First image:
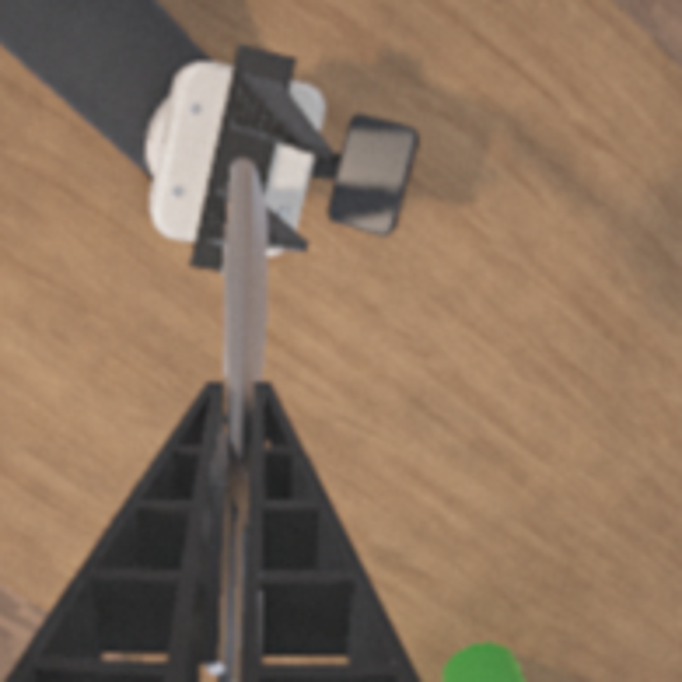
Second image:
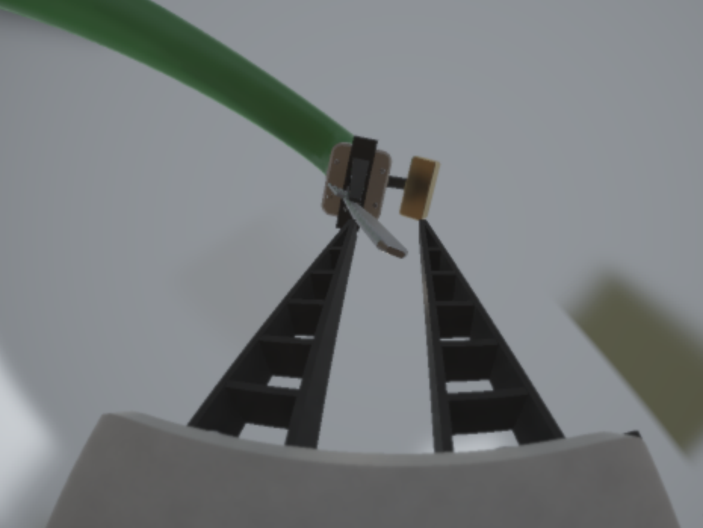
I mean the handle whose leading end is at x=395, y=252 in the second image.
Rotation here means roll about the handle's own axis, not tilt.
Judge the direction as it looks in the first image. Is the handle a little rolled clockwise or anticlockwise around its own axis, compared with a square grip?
Anticlockwise
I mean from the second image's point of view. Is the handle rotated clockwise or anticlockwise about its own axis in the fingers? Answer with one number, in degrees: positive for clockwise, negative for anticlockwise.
+16
